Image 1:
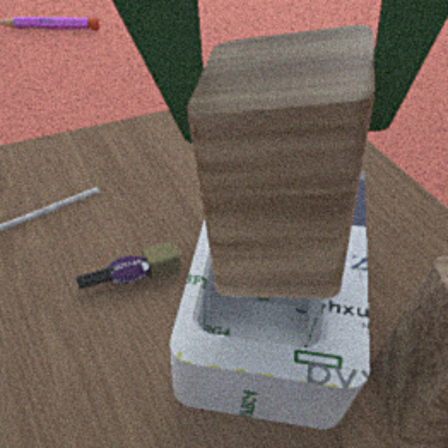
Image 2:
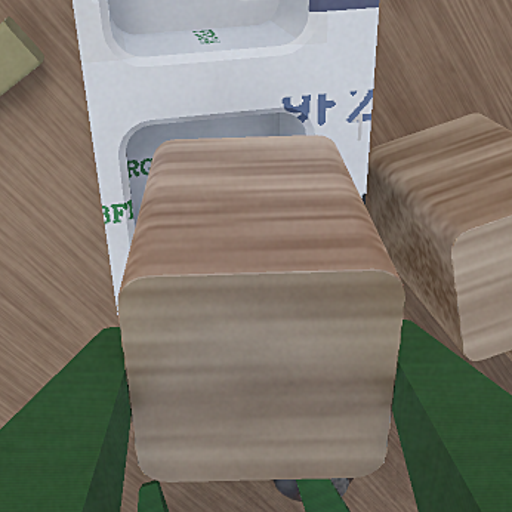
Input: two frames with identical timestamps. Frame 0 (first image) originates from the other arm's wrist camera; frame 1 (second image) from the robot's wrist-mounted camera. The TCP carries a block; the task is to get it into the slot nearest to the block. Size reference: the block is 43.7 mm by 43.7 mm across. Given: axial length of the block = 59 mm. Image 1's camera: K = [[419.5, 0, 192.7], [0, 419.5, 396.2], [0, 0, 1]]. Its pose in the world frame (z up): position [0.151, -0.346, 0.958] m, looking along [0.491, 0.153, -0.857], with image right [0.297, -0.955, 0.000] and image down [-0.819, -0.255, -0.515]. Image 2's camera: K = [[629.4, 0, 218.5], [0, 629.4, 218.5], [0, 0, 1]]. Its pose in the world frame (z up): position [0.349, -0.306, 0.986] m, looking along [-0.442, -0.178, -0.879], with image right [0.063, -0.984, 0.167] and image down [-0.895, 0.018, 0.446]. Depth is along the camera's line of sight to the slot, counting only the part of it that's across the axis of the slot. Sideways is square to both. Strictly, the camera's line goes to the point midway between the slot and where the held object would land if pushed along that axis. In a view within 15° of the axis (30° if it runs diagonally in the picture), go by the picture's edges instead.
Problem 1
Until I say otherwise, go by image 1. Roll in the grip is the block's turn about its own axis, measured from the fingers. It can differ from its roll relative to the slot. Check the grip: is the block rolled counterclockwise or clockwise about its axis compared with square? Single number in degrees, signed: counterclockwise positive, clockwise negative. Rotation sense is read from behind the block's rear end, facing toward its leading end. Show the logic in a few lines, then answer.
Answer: Across its leading end, its midline runs from (223, 255) to (342, 256)
Square in the fingers, that would run from (223, 255) to (342, 256)
So it's rolled about 0°
=> 0
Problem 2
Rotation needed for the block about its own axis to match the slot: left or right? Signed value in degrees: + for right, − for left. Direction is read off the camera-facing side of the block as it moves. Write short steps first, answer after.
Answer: Across its leading end, its midline runs from (223, 255) to (342, 256)
Matched to the slot, that would run from (222, 256) to (342, 255)
So it's rolled about 1° left
=> 1
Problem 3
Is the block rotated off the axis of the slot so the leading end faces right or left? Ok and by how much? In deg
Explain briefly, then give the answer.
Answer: Leading end at (280, 255)
50 mm back along its center line: (282, 107)
If it were straight, that would be at (313, 107)
The difference has a component of 30.7 px left
At about 3.7 px/mm, that's 30.7 / 3.7 = 8.3 mm
Its rear end leans asin(8.3 / 50) = 10° that way, so its leading end points right
=> 10° right
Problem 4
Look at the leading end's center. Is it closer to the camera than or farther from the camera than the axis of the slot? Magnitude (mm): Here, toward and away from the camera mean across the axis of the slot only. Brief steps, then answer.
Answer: Image 1: leading end at (280, 255), slot at (263, 291)
Image 2: leading end at (246, 220), slot at (221, 205)
Let g be the gap along the axis, d the offset away from image 1's camera, and s the offset to the right in image 1
s ≈ 3.4 mm
In image 1 it looks 13.6 mm out along the axis: 0.72 g + 0.7 d - 0.01 s = 13.6
In image 2 it looks 5.8 mm out along the axis: 0.46 g - 0.83 d + 0.3 s = 5.8
Solving: g = 15.9 mm, d = 3.1 mm
=> 3.1 mm farther
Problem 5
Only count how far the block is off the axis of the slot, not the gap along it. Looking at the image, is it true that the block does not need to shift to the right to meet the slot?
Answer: Yes
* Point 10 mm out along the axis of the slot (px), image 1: (267, 272)
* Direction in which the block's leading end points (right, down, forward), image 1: [0.16, 0.54, 0.83]
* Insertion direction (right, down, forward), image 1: [0.00, 0.51, 0.86]
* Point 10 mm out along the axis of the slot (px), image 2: (228, 222)
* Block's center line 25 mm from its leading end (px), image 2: (251, 274)
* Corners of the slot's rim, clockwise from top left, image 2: (122, 130), (308, 112), (305, 269), (142, 290)
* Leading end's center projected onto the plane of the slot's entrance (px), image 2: (234, 194)
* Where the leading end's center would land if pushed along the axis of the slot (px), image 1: (273, 287)
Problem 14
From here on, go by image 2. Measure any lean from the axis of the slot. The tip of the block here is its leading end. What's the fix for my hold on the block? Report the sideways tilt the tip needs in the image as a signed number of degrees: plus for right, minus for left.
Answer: -9°
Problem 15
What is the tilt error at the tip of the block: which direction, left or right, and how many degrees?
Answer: Right, 9°
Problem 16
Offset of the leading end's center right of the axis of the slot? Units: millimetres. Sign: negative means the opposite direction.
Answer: 4.4
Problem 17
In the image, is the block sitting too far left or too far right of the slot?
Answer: Right
